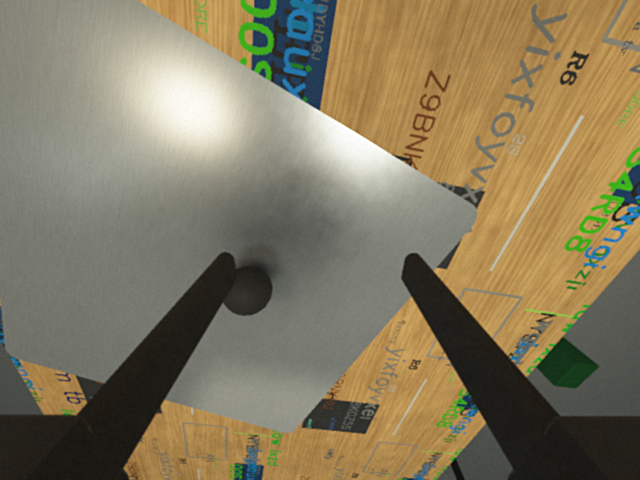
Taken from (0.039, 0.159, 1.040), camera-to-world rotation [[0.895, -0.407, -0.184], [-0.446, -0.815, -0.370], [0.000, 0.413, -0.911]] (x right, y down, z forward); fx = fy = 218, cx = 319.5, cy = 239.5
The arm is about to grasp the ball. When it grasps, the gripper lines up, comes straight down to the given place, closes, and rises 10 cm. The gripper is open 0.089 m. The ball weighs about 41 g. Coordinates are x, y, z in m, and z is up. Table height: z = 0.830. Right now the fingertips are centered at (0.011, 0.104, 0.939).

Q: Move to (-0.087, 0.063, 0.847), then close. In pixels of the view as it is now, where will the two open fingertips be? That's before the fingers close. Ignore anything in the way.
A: (214, 286) and (297, 286)

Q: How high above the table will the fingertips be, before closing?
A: 0.017 m

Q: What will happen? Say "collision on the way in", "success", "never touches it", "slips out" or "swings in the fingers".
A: success
